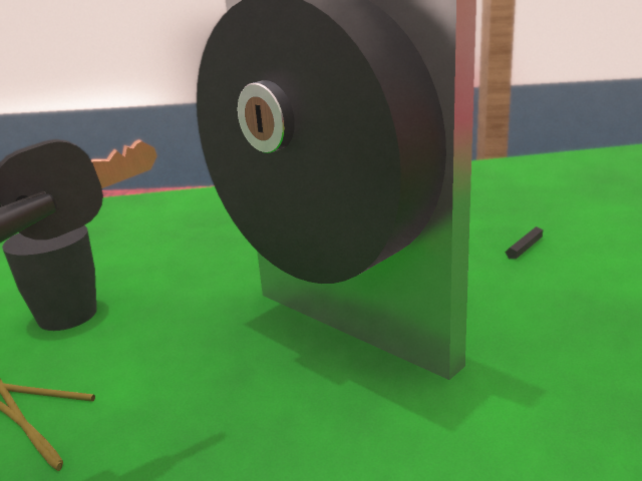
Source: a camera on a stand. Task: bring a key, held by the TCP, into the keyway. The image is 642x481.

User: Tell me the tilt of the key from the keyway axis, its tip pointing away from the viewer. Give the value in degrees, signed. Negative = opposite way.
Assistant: -12
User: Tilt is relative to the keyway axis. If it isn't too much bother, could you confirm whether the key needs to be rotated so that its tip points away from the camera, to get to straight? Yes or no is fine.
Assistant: Yes
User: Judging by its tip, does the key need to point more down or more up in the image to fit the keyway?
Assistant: down
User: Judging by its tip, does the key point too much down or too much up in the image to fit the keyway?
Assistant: up
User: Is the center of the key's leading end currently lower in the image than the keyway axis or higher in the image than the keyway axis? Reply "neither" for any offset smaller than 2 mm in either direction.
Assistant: neither
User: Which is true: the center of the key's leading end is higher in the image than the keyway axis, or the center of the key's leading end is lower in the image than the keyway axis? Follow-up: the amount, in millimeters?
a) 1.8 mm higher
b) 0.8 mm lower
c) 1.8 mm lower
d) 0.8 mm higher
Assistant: b
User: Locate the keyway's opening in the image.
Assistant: (259, 118)
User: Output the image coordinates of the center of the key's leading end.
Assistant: (154, 151)
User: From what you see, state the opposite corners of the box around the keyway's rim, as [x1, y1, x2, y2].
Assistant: [255, 104, 263, 133]
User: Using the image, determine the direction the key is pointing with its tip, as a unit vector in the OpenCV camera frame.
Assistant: [0.79, -0.41, 0.45]
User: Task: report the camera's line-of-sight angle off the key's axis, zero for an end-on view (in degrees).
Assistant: 73
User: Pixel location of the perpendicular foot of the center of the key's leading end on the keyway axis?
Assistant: (154, 148)
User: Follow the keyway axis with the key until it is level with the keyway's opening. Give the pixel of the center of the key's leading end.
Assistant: (259, 121)
